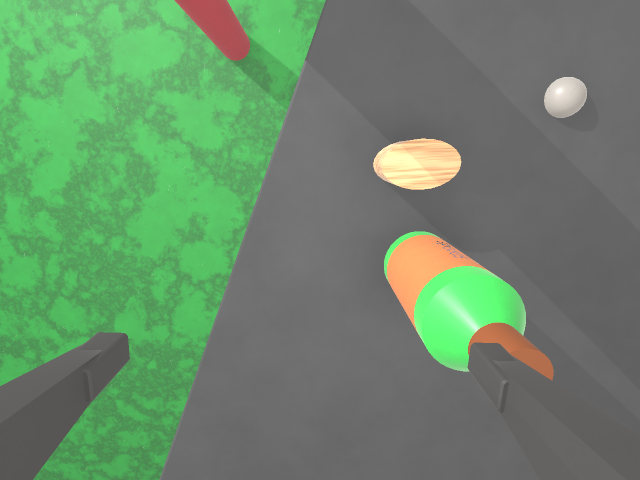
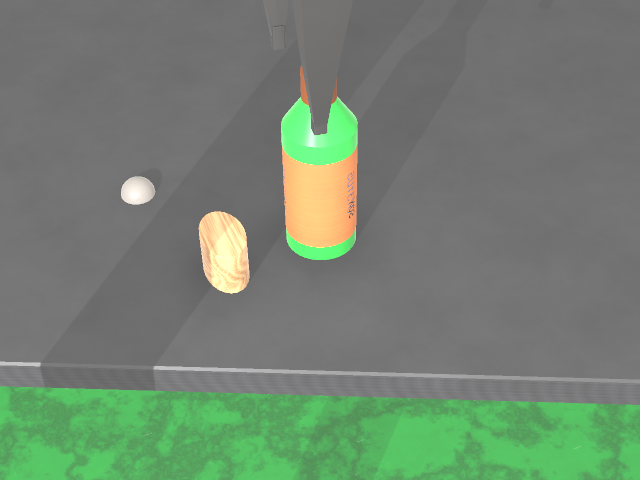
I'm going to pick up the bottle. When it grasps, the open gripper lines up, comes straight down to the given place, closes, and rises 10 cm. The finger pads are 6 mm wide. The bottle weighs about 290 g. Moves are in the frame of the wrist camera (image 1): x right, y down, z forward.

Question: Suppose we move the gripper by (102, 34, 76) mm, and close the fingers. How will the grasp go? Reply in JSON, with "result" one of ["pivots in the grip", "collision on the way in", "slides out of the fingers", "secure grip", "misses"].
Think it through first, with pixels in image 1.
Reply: Open fingertips: (427, 371) and (617, 376)
Their height above the table: 163 mm
Way in: clear.
The fingers overlap it by 9 mm from their tips.
Width at the pads: 27 mm
Once gripped, the pads press on it about 10° from head-on.
Weight: about 290 g
Center of mass: (444, 293), 5 mm horizontally from the middle of where it's gripped
The pads can hold that.
Answer: {"result": "secure grip"}

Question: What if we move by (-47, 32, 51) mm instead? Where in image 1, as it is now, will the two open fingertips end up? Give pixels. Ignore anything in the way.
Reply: (79, 390) and (305, 395)

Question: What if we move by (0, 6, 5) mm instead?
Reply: (138, 362) and (462, 370)

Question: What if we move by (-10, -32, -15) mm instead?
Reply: (51, 227) and (449, 240)

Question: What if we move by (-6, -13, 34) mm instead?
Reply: (162, 284) and (416, 292)
